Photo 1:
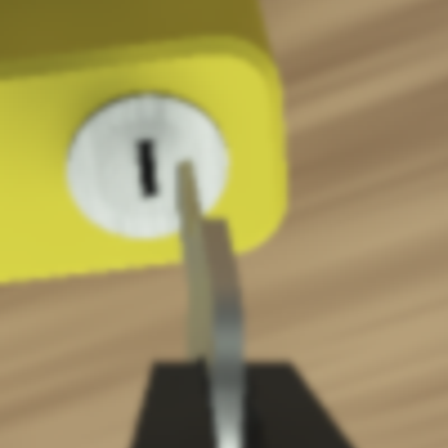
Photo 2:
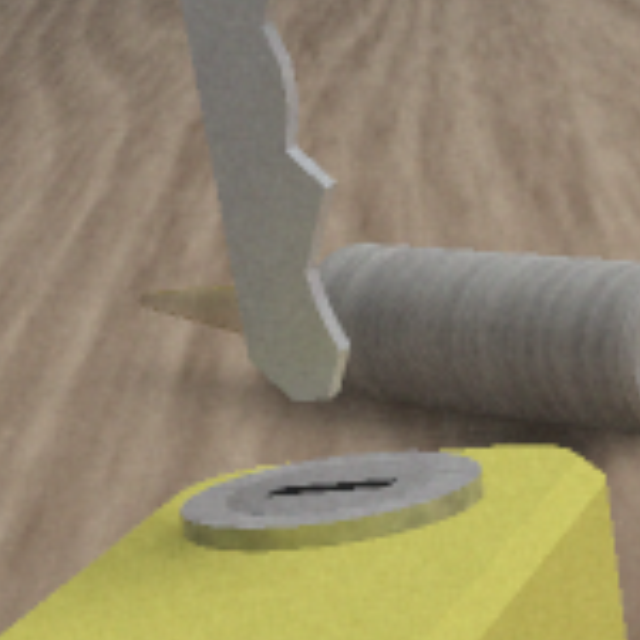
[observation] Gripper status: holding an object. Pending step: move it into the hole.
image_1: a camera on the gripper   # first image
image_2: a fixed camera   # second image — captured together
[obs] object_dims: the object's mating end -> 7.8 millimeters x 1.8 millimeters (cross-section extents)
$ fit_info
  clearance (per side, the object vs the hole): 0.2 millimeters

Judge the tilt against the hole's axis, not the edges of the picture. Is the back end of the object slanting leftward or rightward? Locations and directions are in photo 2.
It slants leftward.

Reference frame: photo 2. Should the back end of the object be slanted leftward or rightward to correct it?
It should be slanted rightward.

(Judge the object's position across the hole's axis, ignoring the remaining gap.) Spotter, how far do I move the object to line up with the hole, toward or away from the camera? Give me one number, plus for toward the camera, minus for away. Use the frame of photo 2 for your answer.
+4.1 mm
